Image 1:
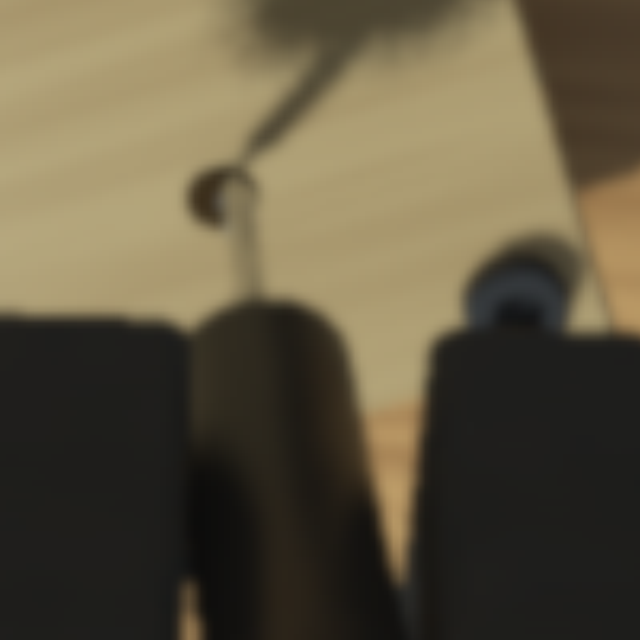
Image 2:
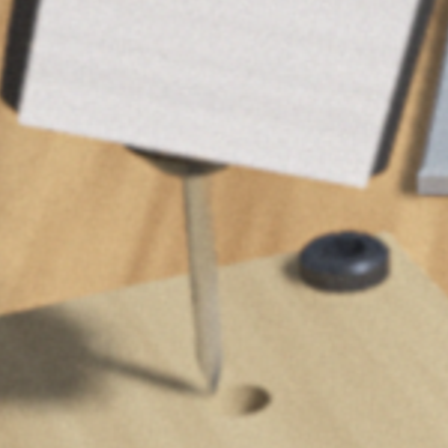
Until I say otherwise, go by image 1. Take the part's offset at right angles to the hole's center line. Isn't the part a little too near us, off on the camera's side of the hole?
Yes
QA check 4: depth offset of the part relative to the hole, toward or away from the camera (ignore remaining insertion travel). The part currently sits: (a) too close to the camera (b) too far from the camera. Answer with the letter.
a
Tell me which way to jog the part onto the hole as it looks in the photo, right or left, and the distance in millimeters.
Left, 0.8 millimeters
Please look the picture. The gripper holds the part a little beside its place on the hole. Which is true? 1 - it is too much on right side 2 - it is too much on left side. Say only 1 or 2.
1
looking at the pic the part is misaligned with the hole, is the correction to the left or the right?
to the left
